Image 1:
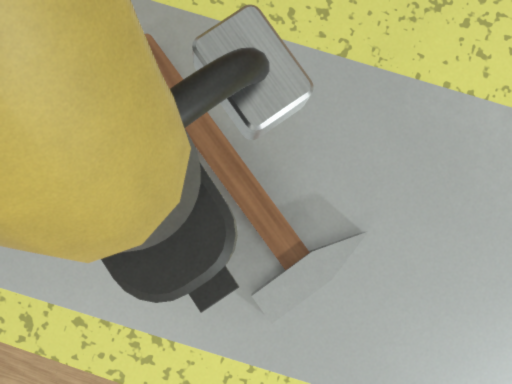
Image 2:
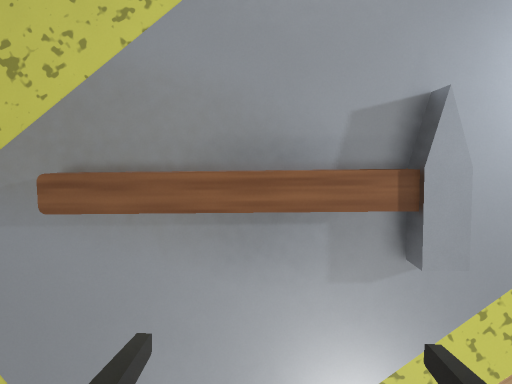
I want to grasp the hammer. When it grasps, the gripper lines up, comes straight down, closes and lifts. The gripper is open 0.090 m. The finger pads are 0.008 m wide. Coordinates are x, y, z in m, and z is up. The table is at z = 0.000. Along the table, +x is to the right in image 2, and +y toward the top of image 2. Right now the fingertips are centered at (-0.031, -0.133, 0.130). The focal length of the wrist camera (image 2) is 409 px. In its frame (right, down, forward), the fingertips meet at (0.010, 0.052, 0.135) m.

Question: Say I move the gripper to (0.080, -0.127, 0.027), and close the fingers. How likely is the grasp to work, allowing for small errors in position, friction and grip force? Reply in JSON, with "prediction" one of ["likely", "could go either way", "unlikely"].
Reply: {"prediction": "could go either way"}

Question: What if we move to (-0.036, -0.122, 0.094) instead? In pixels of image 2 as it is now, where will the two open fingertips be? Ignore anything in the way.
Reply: (161, 277) and (377, 285)

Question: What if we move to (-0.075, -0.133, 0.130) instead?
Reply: (22, 341) and (291, 351)
